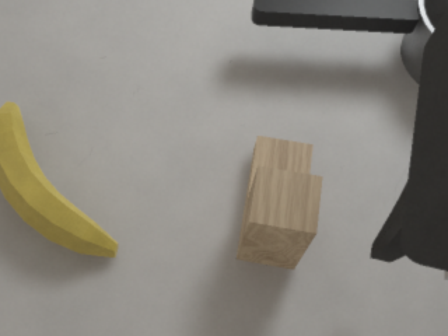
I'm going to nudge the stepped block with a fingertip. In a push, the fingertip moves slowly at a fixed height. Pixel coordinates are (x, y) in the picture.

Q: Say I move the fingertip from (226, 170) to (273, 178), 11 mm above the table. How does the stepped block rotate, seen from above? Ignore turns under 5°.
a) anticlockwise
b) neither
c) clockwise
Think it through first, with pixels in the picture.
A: In the picture, it goes mostly right.
The center of mass is at (277, 207). Projected to the push's height, it's at (273, 215).
The push's line passes above the center of mass.
Pushing right, above the center of mass, turns it clockwise.
Answer: c
